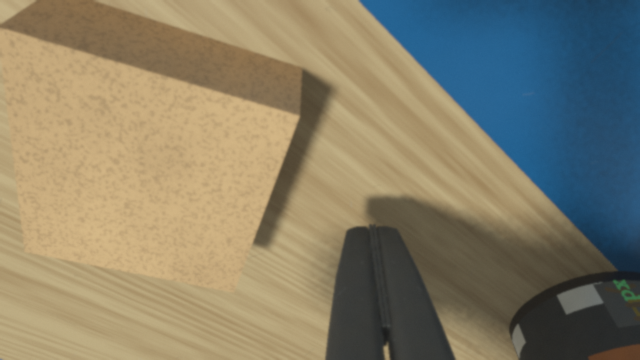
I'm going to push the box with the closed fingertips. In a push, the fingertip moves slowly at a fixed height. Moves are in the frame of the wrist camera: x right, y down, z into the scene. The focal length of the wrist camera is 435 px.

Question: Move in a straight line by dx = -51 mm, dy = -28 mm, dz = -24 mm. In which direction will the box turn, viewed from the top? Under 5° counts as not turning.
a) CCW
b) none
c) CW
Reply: a
